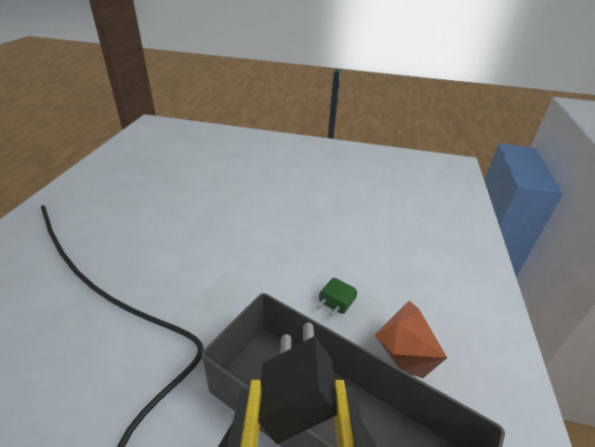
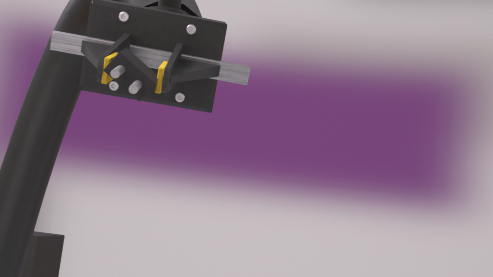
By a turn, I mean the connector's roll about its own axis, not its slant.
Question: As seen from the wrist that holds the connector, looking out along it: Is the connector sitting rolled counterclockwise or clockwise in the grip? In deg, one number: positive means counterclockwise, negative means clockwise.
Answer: 32
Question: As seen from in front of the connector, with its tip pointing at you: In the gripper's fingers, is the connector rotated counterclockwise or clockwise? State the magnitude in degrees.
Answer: Clockwise, 32°
